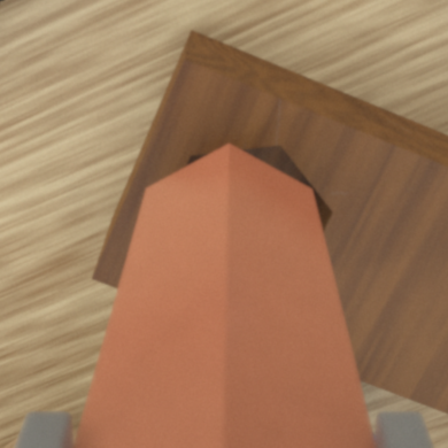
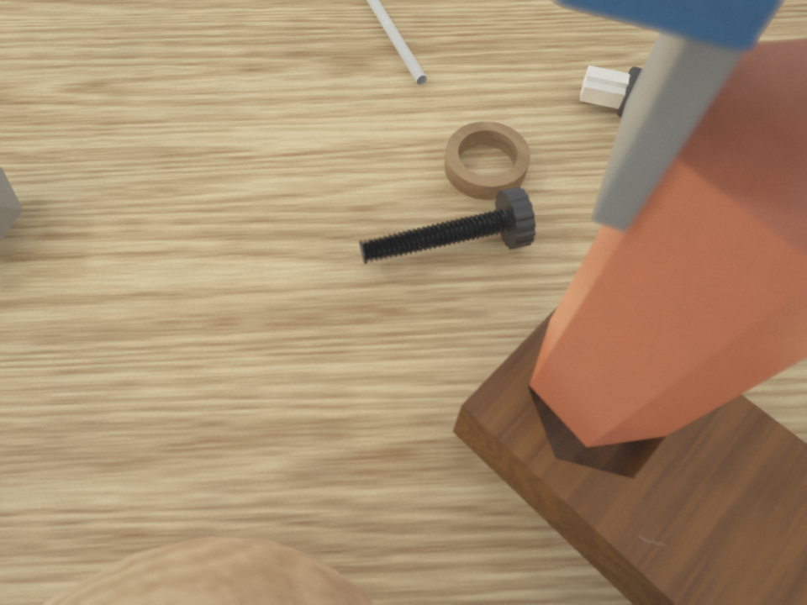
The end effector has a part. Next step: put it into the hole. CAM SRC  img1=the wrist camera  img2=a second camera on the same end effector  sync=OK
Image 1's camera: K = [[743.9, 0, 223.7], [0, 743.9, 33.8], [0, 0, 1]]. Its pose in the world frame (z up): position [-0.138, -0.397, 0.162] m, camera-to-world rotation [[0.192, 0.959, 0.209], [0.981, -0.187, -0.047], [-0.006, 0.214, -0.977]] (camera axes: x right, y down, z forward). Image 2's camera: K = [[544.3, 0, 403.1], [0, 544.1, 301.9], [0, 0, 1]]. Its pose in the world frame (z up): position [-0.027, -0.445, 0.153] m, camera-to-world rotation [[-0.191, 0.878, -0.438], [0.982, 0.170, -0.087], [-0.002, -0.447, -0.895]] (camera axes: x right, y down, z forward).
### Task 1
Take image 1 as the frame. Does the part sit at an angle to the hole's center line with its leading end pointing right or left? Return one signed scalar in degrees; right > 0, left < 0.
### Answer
0
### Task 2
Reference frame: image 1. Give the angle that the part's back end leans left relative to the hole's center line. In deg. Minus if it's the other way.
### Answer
0
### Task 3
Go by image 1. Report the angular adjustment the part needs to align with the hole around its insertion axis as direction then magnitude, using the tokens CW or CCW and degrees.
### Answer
CW 23
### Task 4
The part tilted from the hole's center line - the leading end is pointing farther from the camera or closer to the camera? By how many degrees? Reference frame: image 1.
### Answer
0°
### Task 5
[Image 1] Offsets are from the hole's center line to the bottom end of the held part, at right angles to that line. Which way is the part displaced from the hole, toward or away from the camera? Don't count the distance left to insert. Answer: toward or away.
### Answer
toward
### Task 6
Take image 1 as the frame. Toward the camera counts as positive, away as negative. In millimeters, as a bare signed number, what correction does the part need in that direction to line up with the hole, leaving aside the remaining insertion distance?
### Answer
-3
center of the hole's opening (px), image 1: (244, 222)
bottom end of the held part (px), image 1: (229, 232)
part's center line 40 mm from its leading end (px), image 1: (226, 378)
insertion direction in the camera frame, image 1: [0.01, -0.21, 0.98]
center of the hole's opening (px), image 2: (600, 405)
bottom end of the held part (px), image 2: (605, 374)
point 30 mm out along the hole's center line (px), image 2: (652, 360)
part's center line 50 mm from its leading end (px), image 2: (719, 257)
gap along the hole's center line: 10 mm
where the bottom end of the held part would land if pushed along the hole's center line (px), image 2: (591, 388)
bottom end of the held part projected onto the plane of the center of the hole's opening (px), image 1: (229, 208)
